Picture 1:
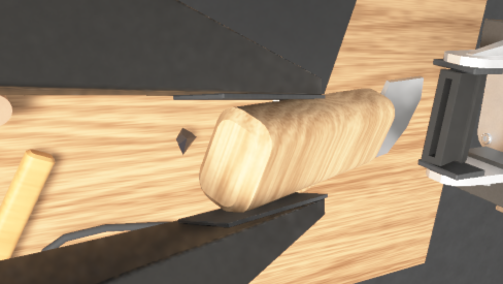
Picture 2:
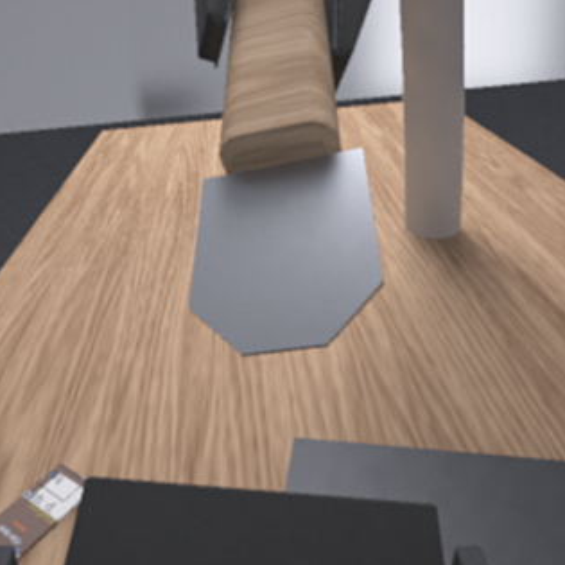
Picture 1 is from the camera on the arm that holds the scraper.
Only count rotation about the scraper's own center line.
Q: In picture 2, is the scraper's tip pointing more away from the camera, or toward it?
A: toward
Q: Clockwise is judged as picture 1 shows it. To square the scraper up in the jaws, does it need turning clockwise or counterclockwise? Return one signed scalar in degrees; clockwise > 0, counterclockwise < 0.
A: -30
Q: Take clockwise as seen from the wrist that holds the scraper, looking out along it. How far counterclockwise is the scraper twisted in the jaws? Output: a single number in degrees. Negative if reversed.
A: -30
